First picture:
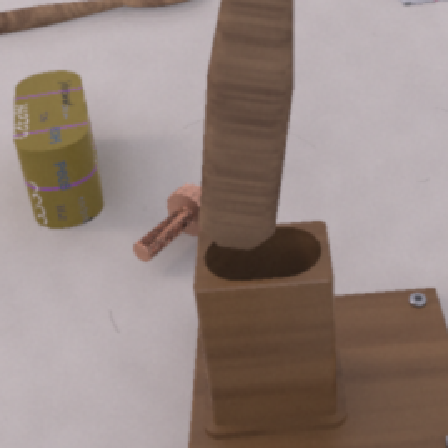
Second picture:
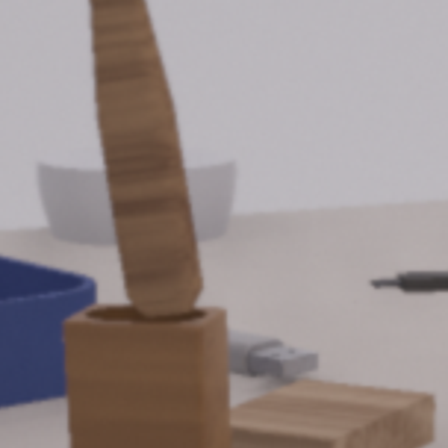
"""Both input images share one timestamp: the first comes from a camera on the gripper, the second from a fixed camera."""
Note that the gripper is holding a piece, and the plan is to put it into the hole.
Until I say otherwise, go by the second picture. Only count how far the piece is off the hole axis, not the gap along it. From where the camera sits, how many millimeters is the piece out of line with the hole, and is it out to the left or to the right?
4 mm, to the right
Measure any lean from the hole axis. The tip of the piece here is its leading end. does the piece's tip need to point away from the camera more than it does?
yes
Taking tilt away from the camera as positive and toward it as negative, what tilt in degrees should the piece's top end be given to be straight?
-7°
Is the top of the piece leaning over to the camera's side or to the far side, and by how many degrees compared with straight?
To the far side, 7 degrees.
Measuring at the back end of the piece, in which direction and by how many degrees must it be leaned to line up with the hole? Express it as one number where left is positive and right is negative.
-7°
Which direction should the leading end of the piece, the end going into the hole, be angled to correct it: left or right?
left
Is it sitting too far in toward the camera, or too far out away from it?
Too far in toward the camera
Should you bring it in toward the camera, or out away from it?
Out away from it
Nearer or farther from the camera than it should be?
nearer
